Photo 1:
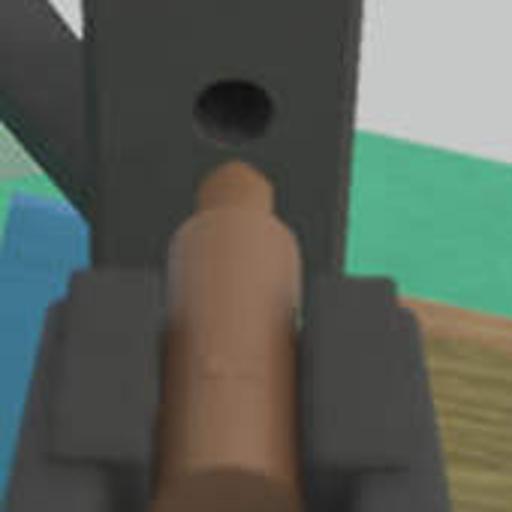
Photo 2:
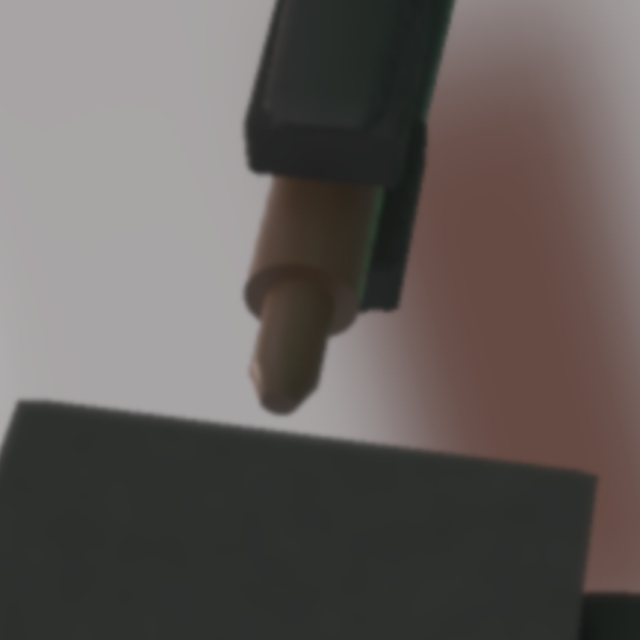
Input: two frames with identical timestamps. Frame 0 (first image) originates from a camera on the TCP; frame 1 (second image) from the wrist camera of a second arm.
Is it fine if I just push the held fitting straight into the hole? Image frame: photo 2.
No. Swing the held fitting's tail end 2.5 degrees away from the camera, pivoting on its tip. Move the held fitting 1.4 mm right. Then push it straight in.
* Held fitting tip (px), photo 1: x=235, y=177
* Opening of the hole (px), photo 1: x=232, y=113
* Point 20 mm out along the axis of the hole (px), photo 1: x=241, y=266
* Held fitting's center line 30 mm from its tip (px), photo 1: x=229, y=445
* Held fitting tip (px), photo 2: x=278, y=404
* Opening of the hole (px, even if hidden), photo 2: x=267, y=519
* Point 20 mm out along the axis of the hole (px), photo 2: x=317, y=320
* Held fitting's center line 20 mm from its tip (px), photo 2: x=320, y=213
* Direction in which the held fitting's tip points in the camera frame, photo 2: [-0.19, 0.83, -0.52]
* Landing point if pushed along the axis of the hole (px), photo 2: x=249, y=515
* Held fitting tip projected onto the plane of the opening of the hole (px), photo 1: x=231, y=99
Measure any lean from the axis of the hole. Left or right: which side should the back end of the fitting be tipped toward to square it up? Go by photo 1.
Right
